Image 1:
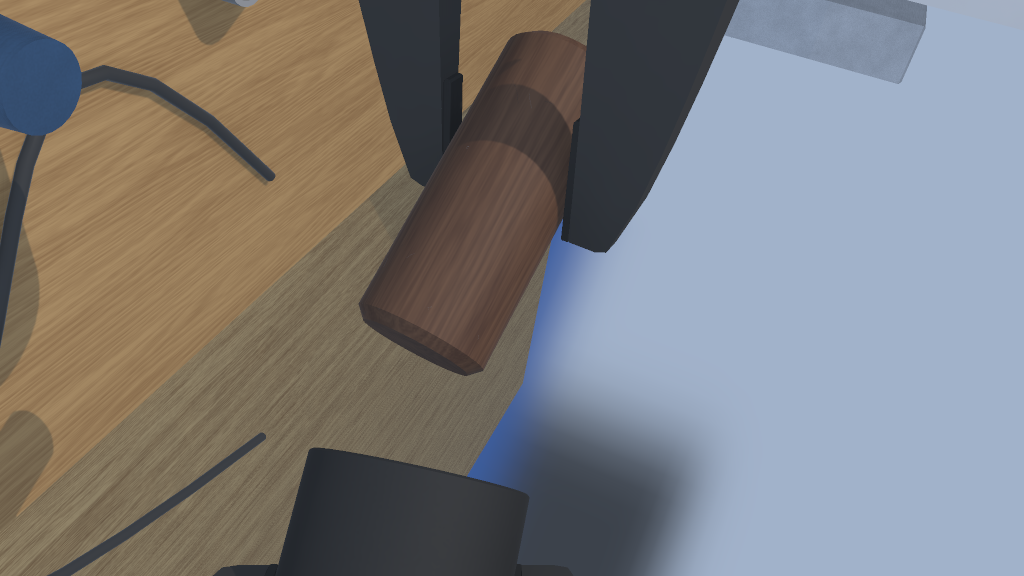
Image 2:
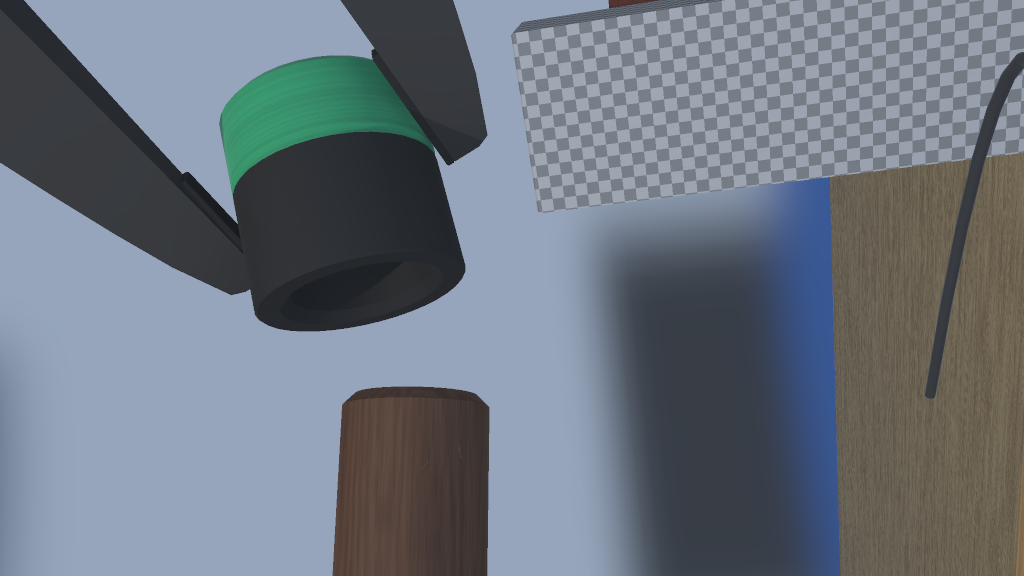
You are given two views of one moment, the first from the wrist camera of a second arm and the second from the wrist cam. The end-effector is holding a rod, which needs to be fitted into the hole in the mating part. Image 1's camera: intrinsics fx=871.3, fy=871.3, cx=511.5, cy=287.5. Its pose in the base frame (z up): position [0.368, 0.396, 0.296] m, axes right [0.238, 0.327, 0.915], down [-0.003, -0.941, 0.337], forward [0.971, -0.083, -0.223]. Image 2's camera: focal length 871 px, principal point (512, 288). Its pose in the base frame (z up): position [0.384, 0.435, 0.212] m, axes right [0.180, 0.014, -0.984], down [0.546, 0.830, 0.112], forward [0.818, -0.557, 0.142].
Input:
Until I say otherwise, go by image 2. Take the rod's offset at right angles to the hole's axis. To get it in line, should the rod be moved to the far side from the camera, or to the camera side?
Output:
To the far side from the camera, 2.8 mm.
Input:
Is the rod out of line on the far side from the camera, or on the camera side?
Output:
On the camera side, 2.8 mm.
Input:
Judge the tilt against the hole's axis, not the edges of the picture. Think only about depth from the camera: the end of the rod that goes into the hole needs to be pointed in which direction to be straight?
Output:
Away from the camera
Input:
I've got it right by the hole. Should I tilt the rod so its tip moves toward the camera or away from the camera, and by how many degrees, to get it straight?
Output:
Tip away from the camera, 4°
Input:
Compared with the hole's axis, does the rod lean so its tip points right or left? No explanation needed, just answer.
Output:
Right
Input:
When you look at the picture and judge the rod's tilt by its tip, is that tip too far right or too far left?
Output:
The tip is too far right.
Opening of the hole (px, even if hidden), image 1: (420, 472)
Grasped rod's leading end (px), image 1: (415, 347)
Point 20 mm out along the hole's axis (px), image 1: (446, 358)
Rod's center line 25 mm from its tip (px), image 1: (481, 226)
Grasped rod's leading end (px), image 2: (416, 395)
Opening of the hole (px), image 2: (363, 294)
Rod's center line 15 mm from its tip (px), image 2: (413, 486)
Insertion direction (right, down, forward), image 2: [-0.26, -0.92, 0.29]
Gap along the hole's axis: 20.5 mm
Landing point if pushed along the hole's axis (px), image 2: (390, 283)
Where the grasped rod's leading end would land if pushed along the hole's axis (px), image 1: (387, 465)
